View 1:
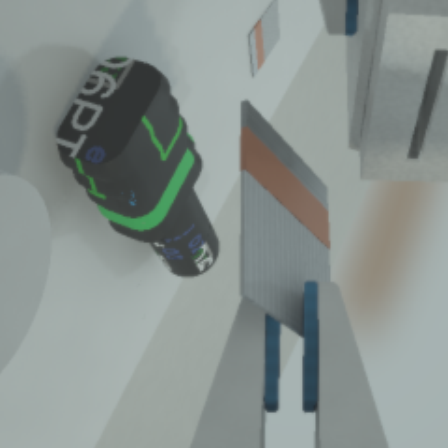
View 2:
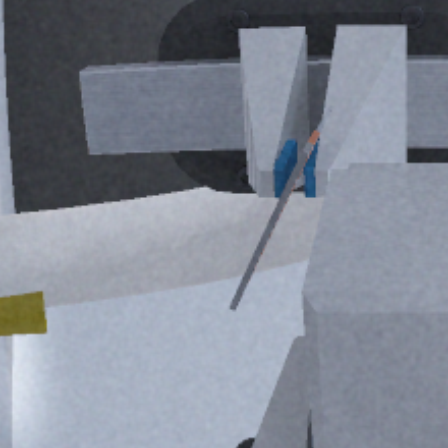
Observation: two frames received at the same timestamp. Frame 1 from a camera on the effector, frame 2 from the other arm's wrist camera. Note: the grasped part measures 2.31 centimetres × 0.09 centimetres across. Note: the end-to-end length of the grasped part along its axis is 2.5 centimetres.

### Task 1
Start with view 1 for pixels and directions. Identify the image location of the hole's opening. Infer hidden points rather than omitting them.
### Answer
(426, 111)
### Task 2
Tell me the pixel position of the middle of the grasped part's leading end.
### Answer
(287, 147)
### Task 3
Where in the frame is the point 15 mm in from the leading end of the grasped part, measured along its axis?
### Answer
(290, 249)
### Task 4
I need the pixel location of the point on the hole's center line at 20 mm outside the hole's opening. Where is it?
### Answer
(437, 260)
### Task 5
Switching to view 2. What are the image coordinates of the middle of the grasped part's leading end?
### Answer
(266, 234)
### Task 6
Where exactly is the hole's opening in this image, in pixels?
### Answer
(407, 299)
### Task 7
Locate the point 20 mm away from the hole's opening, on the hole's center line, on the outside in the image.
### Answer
(407, 234)
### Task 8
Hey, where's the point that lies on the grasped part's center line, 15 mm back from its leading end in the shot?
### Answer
(287, 195)
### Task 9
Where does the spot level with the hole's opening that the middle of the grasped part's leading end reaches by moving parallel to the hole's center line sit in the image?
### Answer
(265, 235)
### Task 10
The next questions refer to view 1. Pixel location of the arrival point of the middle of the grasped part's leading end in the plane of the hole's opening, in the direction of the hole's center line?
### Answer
(287, 144)
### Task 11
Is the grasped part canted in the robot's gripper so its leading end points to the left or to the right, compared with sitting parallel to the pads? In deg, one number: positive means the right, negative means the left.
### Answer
-2
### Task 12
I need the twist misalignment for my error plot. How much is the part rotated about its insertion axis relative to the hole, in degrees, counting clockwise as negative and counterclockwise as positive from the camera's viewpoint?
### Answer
27°
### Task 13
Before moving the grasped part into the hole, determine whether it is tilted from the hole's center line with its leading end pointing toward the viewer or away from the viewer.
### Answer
Away
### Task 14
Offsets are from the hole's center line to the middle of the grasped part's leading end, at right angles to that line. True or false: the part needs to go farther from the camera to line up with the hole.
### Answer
False
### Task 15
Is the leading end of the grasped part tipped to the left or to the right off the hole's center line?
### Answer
Left
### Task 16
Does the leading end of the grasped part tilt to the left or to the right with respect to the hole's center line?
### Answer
Left
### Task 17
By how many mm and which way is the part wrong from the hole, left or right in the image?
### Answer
17.8 mm left
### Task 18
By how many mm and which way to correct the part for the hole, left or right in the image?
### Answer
17.8 mm right
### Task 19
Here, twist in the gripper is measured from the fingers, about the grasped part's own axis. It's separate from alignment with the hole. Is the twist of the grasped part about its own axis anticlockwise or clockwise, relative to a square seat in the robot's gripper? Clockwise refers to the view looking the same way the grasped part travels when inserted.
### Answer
Anticlockwise
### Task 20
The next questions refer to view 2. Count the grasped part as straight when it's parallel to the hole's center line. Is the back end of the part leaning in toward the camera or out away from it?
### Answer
away
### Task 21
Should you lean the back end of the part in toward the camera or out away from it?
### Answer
toward
